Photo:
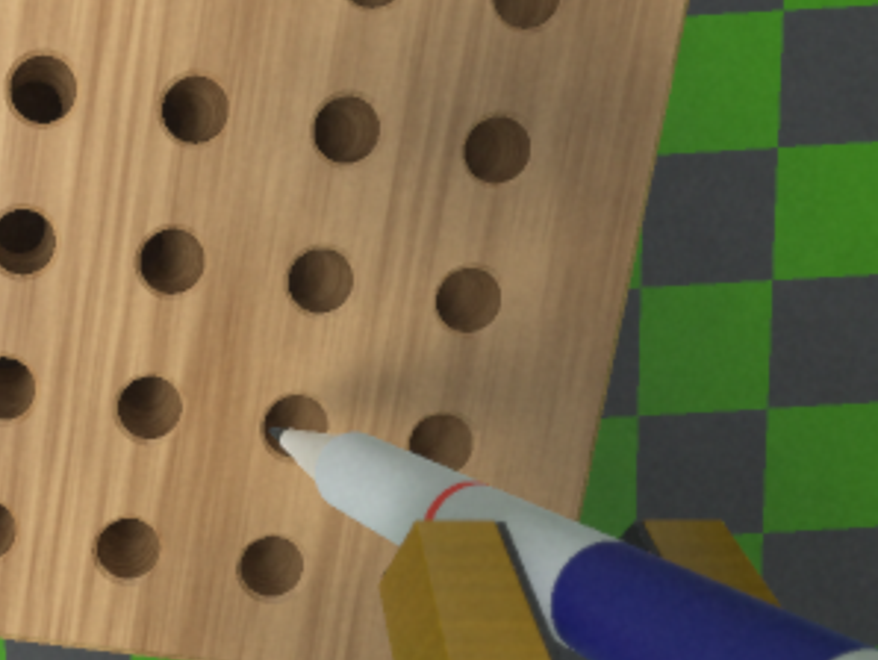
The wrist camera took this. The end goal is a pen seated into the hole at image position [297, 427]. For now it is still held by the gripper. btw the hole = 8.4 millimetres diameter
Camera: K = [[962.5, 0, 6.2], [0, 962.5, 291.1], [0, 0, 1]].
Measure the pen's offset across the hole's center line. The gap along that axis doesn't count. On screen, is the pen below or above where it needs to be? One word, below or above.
above
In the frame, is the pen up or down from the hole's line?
It's up from the line in the frame.
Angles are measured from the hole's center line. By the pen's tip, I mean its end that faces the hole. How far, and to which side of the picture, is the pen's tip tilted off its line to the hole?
8.8° to the left
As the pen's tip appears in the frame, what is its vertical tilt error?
Tip tilted down
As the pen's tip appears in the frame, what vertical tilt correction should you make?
Tip tilted up
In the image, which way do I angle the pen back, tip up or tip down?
Tip up
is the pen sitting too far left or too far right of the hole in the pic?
too far left
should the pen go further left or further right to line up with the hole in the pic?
further right
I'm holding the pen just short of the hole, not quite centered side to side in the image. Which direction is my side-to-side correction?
Rightward.
